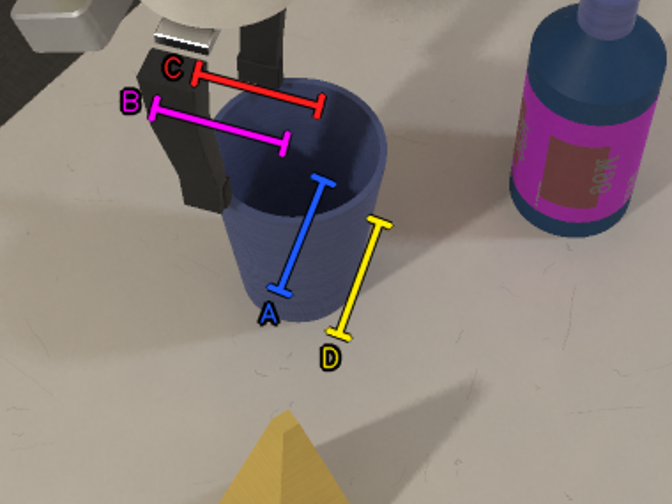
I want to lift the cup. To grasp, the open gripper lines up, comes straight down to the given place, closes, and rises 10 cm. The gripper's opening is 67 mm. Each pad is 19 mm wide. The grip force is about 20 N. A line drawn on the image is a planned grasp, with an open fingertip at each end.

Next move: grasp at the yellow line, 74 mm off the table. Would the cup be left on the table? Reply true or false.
true
